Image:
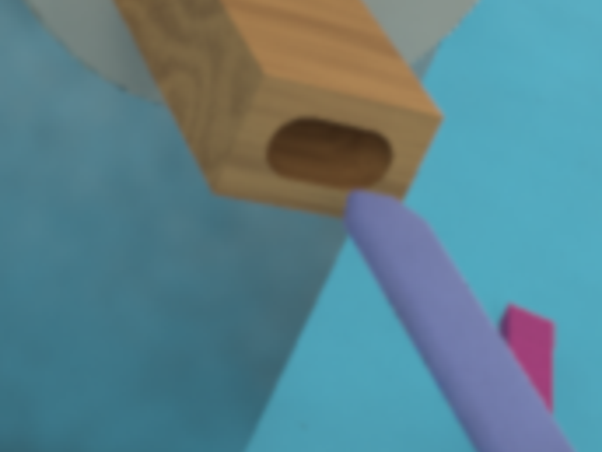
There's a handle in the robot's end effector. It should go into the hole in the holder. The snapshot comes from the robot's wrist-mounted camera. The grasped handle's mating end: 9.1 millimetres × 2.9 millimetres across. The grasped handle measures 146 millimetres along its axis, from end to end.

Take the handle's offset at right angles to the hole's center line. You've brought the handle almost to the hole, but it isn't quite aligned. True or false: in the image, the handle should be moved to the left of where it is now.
True
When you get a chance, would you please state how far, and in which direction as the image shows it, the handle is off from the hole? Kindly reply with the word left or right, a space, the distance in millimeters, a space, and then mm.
right 1.1 mm
